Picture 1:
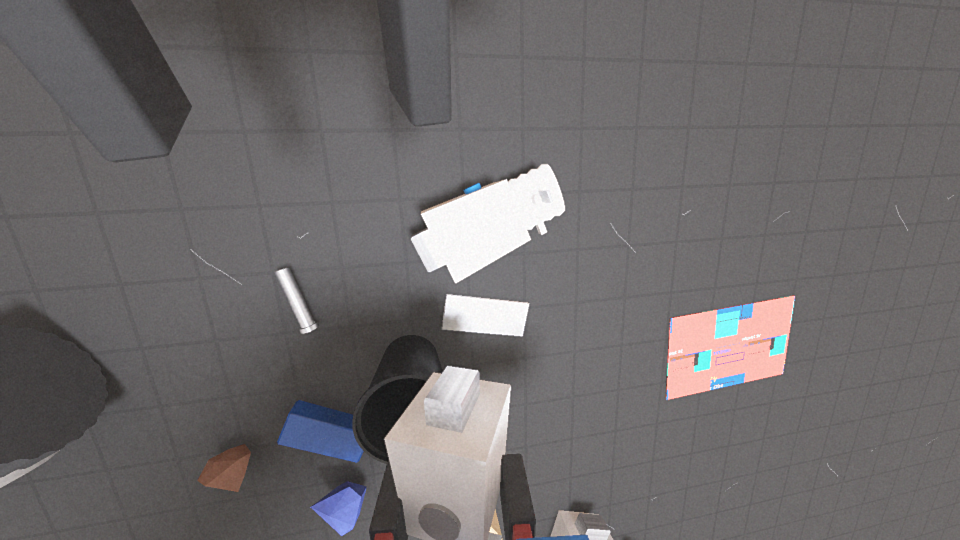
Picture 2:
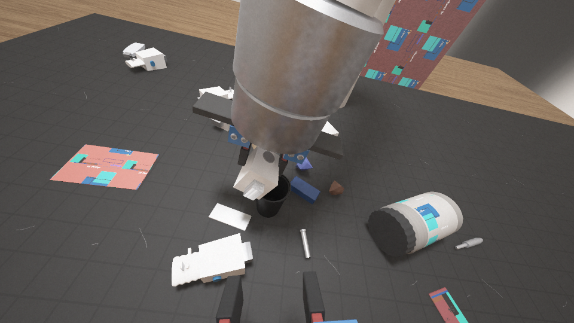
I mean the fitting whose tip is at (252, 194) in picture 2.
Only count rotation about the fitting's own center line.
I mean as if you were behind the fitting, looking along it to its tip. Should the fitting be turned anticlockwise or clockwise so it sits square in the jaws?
clockwise
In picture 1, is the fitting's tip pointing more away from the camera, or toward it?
toward
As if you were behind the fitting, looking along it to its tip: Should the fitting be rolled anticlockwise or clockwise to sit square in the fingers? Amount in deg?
19 deg clockwise
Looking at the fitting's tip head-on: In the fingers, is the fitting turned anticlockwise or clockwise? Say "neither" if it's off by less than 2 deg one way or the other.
clockwise
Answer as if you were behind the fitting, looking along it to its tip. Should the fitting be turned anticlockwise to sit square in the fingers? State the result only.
no
